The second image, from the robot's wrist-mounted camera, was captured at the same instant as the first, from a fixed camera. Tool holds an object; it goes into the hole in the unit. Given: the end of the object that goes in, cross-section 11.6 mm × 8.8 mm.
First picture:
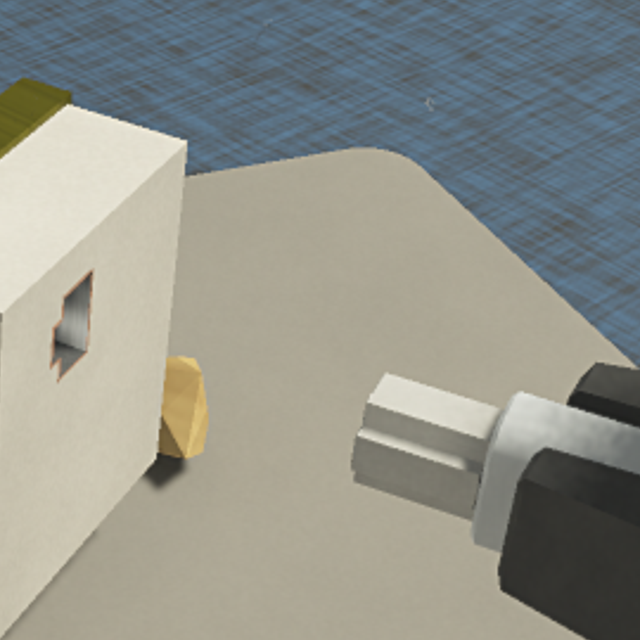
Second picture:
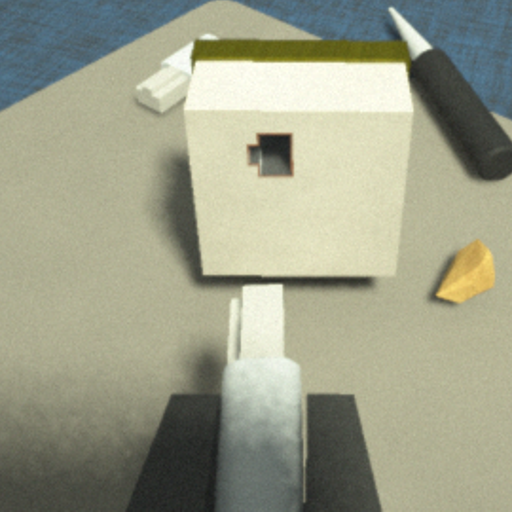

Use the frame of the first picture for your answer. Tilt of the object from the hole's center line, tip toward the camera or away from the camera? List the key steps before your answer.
Tip at (367, 427)
10 mm back along its center line: (450, 453)
If it were straight, that would be at (448, 455)
The difference has a component of 0.7 px away from the camera
At about 1.68 px/mm, that's 0.7 / 1.68 = 0.4 mm
Its tail end leans asin(0.4 / 10) = 2° that way, so its tip points toward the camera
Answer: Toward
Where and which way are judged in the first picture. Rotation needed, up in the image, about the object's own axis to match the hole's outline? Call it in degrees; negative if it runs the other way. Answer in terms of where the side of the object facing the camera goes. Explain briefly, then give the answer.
Across its tip, its midline runs from (361, 466) to (374, 386)
Matched to the hole, that would run from (361, 466) to (374, 386)
So it's rolled about 0°
Answer: 0
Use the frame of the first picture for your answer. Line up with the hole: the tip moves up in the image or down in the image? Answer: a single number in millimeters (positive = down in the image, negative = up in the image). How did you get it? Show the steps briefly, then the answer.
Tip at (367, 427), hole at (75, 325)
Gap along the axis ≈ 38.8 mm
Pushed straight in, it lands at (75, 323)
Its miss has a component of 1.4 px up in the image
Scale that way ≈ 8.1 px/mm
Offset = 1.4 / 8.1 = 0.2 mm
Answer: 0.2
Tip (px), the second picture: (264, 305)
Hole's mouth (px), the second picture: (275, 155)
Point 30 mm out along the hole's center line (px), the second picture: (266, 265)
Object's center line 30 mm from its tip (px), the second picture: (261, 492)
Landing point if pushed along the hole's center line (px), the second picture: (275, 154)
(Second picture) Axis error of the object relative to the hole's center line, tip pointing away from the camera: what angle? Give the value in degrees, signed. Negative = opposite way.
0
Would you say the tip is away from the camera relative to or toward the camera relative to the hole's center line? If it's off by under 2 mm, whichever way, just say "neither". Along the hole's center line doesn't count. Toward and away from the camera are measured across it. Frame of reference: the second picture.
neither
